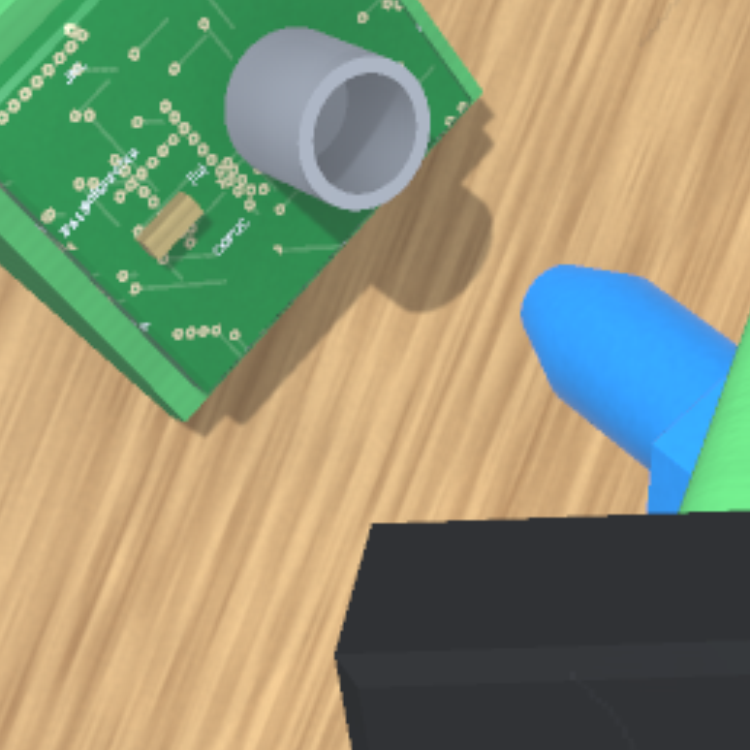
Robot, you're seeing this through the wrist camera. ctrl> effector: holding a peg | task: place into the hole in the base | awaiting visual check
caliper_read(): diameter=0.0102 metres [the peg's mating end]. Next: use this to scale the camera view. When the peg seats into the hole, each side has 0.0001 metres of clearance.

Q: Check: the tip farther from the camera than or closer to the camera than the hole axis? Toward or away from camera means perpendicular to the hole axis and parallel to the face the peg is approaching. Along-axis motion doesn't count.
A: closer
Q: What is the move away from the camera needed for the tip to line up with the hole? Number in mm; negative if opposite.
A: +10.3
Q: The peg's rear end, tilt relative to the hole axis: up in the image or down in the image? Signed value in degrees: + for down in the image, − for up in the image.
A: +9
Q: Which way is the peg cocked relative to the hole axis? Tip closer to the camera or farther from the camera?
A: closer
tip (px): (554,301)
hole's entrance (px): (365,134)
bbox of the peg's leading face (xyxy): [520, 264, 588, 338]
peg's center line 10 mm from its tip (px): (640,367)
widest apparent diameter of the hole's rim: 123 px
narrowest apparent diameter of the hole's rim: 100 px
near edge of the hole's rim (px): (319,112)
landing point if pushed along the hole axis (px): (244,157)
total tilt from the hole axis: 10°
